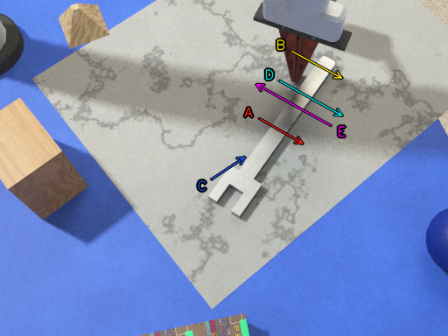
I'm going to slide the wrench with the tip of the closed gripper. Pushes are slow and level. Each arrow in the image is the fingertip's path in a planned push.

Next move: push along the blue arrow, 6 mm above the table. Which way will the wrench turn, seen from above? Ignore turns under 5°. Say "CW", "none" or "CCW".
none
